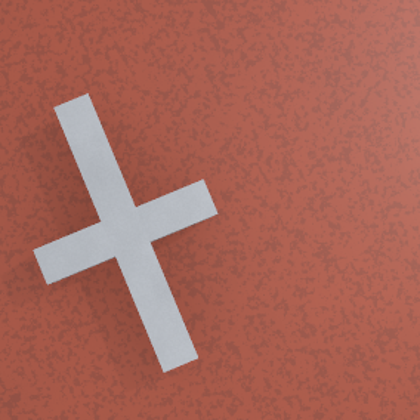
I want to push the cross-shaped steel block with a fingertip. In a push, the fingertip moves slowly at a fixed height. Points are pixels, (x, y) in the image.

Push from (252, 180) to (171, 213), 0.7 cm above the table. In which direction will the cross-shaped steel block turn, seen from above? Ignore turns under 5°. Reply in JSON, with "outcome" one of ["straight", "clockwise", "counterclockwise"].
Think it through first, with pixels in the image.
In the image, it goes mostly left.
The center of mass is at (125, 232).
The push's line passes through the center of mass.
Pushing left, through the center of mass, slides it with almost no turn.
Answer: {"outcome": "straight"}
